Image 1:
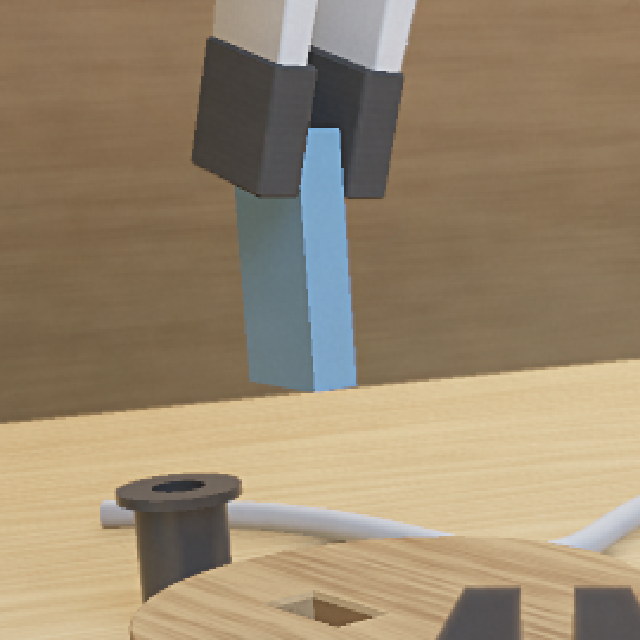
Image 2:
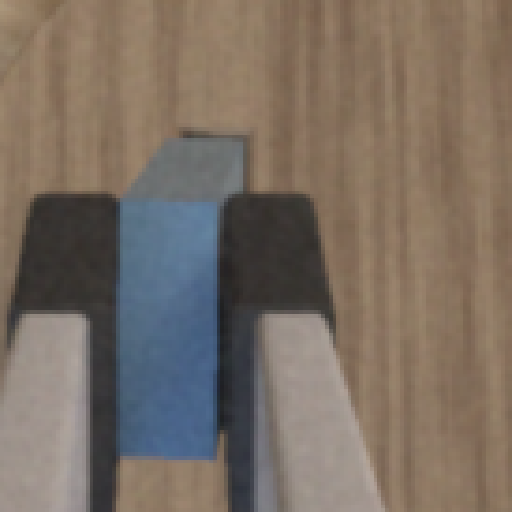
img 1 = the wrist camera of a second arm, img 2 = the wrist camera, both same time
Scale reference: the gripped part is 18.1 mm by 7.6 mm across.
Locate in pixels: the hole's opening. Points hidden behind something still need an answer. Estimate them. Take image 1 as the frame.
[324, 608]

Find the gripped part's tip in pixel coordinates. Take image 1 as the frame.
[302, 383]

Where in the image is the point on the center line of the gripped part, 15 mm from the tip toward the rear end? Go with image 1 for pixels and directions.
[295, 286]

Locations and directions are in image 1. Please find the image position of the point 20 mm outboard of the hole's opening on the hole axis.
[315, 483]

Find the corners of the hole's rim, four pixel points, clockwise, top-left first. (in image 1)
[270, 603], [312, 592], [381, 613], [338, 625]

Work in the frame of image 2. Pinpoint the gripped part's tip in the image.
[204, 236]

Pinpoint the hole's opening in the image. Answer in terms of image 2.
[214, 218]

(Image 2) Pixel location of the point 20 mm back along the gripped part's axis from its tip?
[187, 277]

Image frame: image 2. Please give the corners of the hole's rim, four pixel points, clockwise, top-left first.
[180, 134], [247, 135], [249, 304], [179, 303]

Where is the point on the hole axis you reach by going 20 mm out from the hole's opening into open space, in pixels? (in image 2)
[201, 250]

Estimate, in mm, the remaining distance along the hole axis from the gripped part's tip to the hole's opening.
35.1 mm

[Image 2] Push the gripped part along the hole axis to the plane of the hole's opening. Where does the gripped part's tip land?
[226, 182]

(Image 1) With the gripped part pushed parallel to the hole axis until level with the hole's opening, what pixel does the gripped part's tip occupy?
[318, 601]

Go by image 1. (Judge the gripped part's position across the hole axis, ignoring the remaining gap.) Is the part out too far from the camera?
Yes

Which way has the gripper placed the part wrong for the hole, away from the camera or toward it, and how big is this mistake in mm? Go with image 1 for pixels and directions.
Away from the camera, 4.1 mm.

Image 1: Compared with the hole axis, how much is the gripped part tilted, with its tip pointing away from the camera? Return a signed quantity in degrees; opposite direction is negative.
0

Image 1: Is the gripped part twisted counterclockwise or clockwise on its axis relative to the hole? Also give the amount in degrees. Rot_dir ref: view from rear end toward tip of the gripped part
0 deg

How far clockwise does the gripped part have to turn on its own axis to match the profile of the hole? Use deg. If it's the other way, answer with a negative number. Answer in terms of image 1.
0

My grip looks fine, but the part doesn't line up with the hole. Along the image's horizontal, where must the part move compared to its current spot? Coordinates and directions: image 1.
To the right of it.

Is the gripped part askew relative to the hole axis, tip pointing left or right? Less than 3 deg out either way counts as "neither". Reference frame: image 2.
neither
